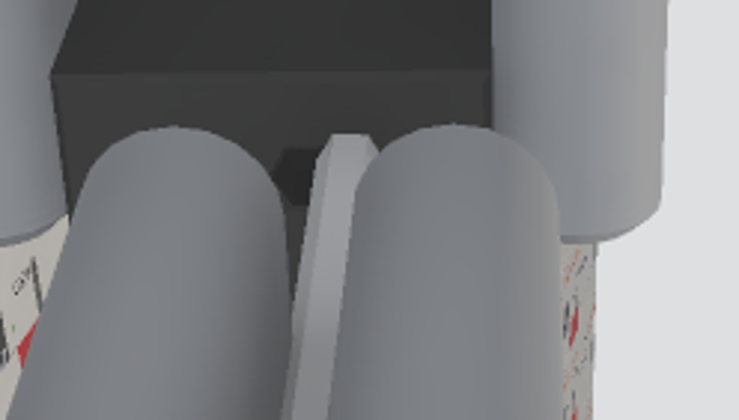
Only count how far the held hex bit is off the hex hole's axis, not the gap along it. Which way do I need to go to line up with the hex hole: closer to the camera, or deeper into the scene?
Deeper into the scene.
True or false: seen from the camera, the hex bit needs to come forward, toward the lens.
False
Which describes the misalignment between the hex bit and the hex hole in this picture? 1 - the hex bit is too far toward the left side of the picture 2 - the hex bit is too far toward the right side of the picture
2
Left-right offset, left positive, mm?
-2.3 mm
